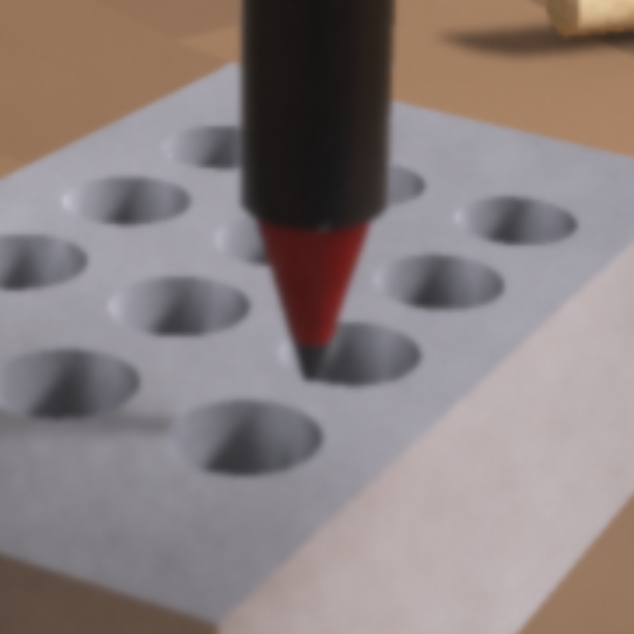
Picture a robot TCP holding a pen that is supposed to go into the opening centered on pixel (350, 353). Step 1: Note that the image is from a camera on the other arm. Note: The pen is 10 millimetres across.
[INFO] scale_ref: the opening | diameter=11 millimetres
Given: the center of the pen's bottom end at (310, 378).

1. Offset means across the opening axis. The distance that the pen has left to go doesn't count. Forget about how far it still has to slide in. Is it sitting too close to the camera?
Yes
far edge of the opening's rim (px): (351, 321)
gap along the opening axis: 0.5 cm
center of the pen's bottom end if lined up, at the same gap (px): (352, 298)
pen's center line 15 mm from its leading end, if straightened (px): (317, 182)
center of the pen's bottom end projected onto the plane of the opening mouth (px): (307, 437)
